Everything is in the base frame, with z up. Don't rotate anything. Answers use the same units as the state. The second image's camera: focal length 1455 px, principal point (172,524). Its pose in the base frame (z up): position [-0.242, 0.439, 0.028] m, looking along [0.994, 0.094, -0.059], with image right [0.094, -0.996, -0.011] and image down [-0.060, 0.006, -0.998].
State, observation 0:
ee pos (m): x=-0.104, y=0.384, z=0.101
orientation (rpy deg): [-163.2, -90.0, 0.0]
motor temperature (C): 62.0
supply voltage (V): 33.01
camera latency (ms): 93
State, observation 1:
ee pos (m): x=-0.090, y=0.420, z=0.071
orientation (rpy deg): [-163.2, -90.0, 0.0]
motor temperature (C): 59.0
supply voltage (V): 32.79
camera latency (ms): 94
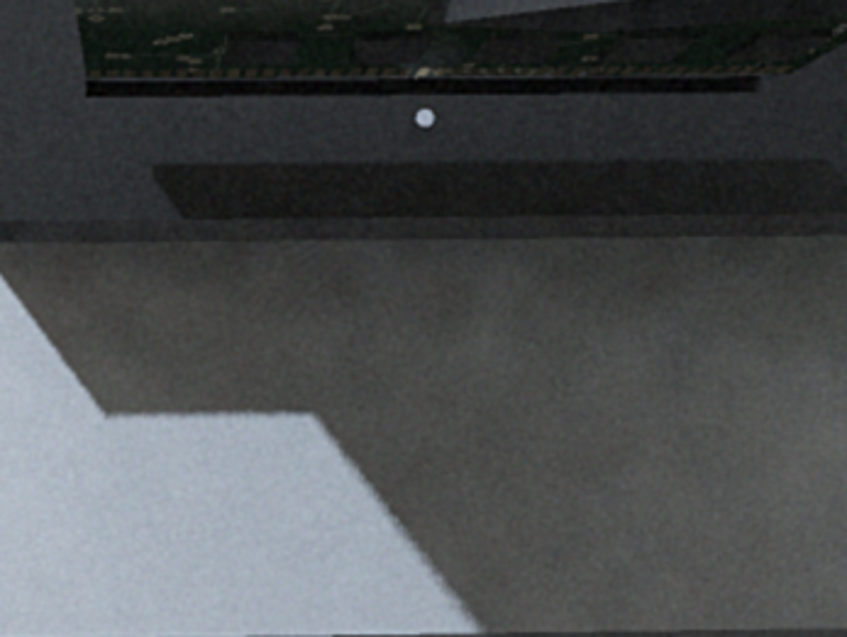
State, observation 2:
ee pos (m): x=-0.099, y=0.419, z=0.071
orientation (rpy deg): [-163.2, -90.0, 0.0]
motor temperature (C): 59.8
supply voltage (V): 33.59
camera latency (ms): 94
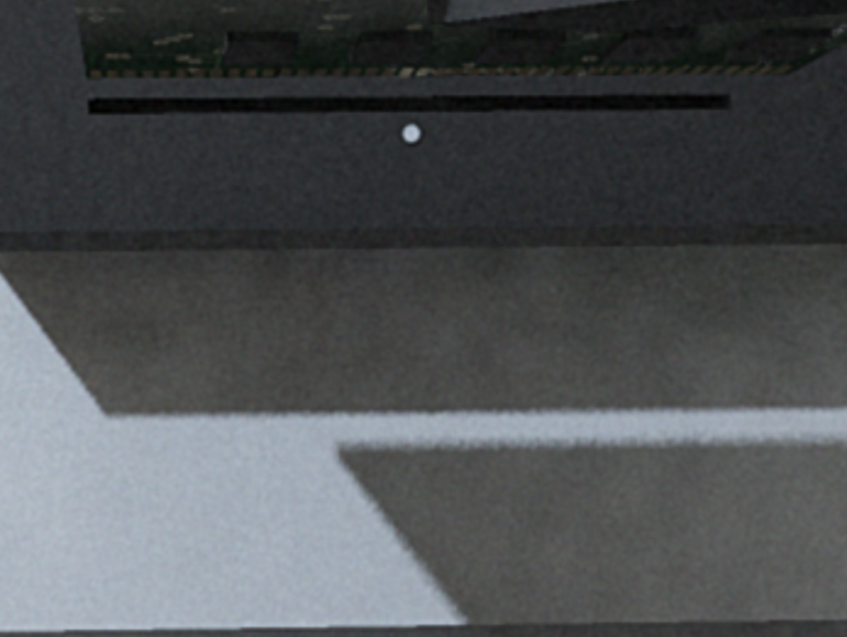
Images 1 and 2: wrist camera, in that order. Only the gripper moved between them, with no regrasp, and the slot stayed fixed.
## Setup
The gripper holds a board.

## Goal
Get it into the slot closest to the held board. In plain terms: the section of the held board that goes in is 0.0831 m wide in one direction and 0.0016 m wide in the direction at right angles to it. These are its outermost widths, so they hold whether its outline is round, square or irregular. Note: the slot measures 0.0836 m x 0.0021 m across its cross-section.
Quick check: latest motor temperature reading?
59.8 C
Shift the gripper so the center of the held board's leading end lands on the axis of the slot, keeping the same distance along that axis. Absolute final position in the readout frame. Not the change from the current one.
x=-0.099, y=0.419, z=0.071
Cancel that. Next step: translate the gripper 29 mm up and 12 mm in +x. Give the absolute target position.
x=-0.087, y=0.419, z=0.100
